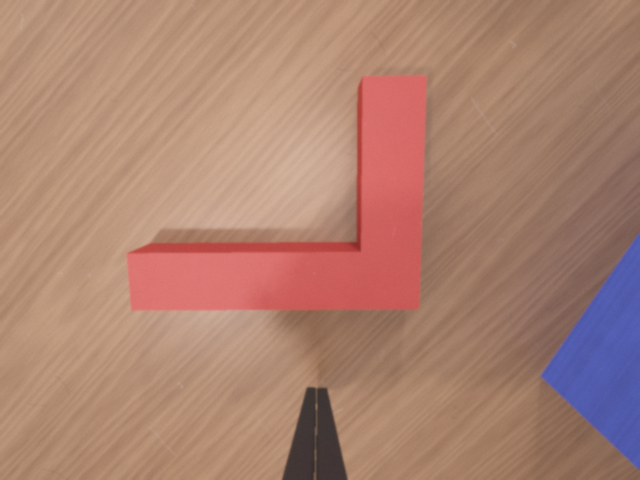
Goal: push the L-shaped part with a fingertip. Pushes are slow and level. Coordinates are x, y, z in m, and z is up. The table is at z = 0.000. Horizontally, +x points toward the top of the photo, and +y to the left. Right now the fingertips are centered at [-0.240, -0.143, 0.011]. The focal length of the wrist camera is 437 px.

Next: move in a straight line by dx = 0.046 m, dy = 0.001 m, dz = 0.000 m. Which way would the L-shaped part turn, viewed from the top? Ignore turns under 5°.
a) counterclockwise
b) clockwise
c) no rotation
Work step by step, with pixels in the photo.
The push goes from [316, 398] to [312, 260].
In the photo, it goes mostly up.
The center of mass is at [316, 236].
The push's line passes through the center of mass.
Pushing up, through the center of mass, slides it with almost no turn.
Answer: c

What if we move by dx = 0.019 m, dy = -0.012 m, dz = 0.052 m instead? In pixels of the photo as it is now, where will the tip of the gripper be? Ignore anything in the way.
[373, 444]
